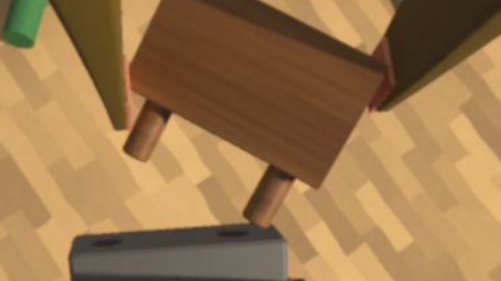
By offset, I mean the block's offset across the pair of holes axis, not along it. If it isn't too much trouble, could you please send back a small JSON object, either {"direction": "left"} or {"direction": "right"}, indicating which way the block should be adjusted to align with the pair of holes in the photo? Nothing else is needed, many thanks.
{"direction": "left"}

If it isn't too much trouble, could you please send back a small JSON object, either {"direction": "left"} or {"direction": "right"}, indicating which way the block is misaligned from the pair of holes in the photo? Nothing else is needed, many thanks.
{"direction": "right"}

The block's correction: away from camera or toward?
Away from the camera.

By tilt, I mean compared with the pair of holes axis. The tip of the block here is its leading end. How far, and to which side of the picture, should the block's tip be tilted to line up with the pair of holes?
30.4° to the right

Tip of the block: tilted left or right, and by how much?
Left by 30.4°
